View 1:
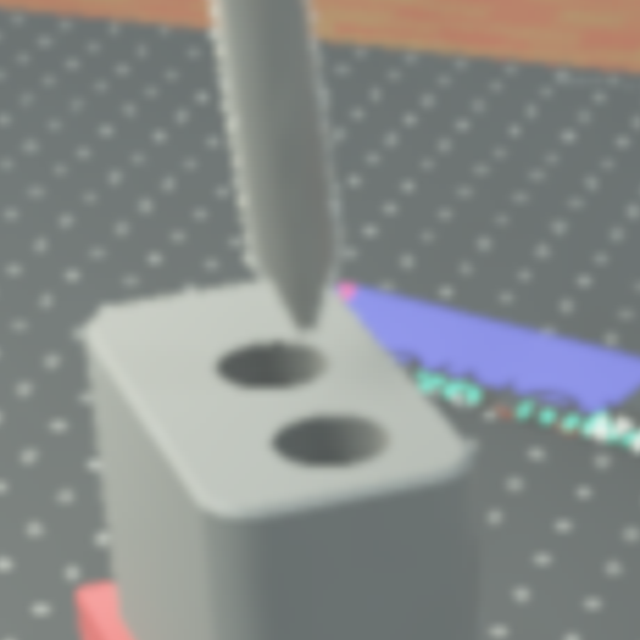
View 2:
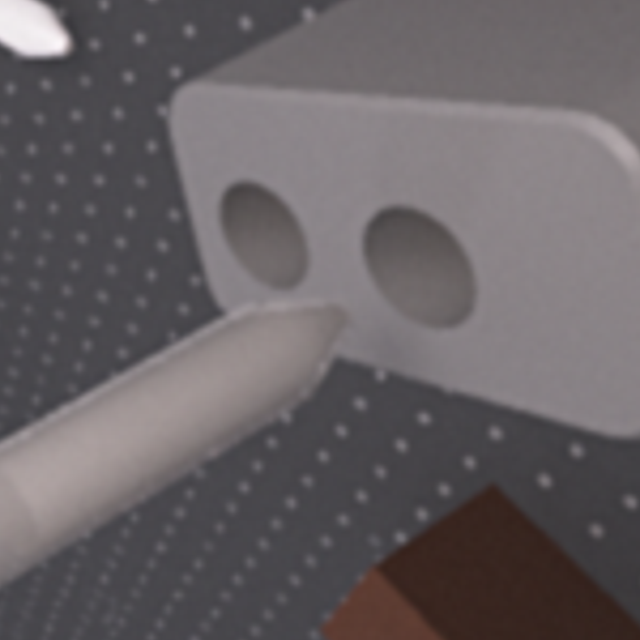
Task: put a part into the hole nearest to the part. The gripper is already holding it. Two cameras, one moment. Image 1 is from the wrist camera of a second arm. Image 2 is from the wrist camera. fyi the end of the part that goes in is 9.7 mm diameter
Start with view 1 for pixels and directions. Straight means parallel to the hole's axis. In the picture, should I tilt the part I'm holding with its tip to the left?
Yes
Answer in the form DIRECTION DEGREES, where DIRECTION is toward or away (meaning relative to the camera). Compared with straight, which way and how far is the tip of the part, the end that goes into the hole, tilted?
toward 2
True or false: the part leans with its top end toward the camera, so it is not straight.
False
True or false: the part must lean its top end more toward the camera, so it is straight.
True
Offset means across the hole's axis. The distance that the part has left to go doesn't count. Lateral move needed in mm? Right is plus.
-3.8 mm
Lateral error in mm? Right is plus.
3.8 mm
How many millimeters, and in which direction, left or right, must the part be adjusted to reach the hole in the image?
3.8 mm, left
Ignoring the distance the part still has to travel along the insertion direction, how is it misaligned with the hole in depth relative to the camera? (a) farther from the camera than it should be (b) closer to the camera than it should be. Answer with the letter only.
b
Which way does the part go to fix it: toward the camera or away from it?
Away from the camera, 3.2 mm.
